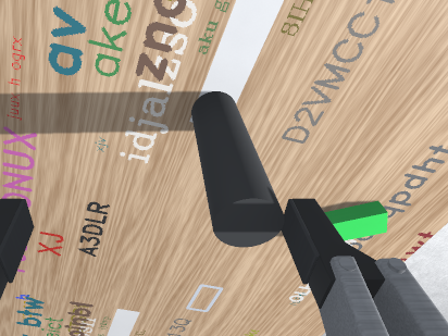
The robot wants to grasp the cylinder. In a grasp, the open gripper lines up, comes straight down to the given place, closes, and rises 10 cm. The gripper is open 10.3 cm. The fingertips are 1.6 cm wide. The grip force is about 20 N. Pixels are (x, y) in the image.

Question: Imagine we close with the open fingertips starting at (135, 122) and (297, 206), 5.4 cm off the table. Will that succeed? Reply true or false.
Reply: true
